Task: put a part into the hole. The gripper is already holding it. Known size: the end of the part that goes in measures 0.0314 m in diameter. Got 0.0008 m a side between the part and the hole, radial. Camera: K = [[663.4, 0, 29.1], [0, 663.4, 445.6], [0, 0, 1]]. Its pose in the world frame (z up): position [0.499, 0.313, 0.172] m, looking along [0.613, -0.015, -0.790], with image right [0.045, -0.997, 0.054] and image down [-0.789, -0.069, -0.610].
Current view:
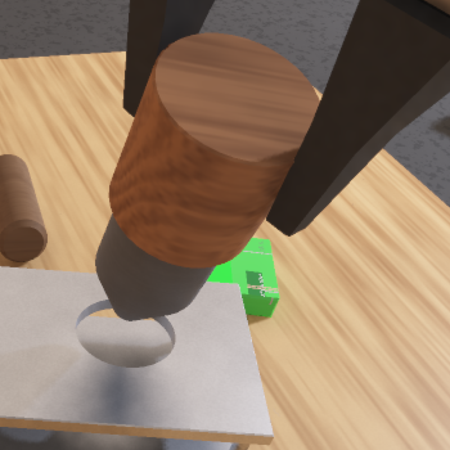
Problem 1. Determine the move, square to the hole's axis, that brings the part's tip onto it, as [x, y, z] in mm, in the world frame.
[0.8, -1.0, 0.0]

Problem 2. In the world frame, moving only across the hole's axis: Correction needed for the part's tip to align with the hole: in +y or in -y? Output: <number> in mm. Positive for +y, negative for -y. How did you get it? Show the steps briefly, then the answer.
Move right ≈ 0.8 mm, along [-0.19, -0.98, 0.00]
Move away from the camera ≈ 1.0 mm, along [0.98, -0.19, 0.00]
y: 0.8 × -0.98 + 1.0 × -0.19 = -1.0 mm
Answer: -1.0

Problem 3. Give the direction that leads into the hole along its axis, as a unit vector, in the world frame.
[0.00, 0.00, -1.00]

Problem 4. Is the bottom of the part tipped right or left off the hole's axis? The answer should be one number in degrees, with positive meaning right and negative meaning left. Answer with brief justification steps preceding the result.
Bottom at [128, 307]
50 mm back along its center line: [189, 190]
If it were straight, that would be at [161, 155]
The difference has a component of 34.5 px right
At about 4.03 px/mm, that's 34.5 / 4.03 = 8.6 mm
Its rear end leans asin(8.6 / 50) = 10° that way, so its bottom points left
Answer: -10

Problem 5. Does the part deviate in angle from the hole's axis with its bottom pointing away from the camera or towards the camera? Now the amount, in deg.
Away, 13°

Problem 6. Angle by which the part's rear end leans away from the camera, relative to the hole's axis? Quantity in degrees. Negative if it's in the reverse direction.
-13

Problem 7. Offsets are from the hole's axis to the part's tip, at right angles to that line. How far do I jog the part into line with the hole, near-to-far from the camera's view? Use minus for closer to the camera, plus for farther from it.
+1.0 mm

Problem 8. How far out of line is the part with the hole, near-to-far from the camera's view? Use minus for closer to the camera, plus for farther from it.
-1.0 mm

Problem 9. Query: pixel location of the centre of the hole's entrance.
[125, 331]

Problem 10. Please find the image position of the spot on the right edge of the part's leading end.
[143, 312]

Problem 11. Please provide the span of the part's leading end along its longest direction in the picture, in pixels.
32 px

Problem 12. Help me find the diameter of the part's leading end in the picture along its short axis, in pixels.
25 px

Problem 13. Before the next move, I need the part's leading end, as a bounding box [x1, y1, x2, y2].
[112, 294, 143, 321]

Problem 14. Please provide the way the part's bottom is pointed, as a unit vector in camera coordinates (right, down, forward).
[-0.17, 0.39, 0.91]

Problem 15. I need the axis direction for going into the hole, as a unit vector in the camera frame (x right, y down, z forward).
[-0.05, 0.61, 0.79]

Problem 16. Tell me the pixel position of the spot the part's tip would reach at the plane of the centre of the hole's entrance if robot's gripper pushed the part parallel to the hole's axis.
[122, 333]

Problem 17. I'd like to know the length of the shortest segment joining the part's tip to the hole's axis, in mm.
1.3 mm
